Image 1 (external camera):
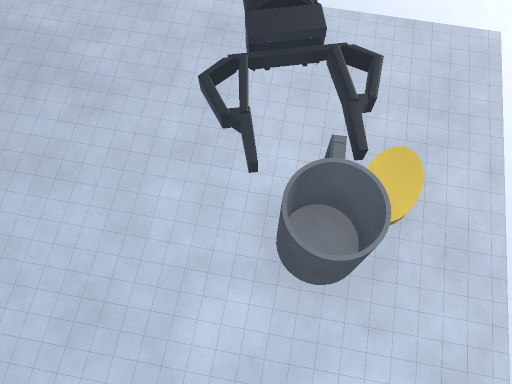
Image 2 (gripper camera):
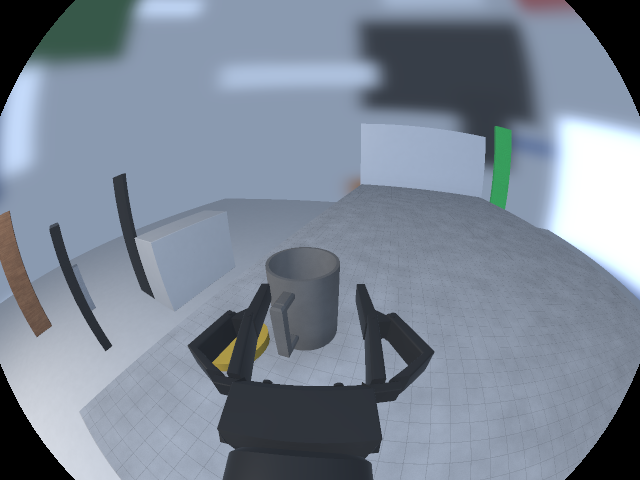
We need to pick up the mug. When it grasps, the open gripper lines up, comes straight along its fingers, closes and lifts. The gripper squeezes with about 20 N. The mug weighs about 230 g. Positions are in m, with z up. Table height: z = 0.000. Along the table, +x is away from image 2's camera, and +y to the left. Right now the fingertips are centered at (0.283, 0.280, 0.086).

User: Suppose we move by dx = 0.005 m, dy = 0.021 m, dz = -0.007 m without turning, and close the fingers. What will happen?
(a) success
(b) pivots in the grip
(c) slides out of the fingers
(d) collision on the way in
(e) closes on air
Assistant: a

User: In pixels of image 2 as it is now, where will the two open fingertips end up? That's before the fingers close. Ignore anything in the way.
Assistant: (251, 294) and (332, 296)

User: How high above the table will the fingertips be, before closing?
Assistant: 0.079 m
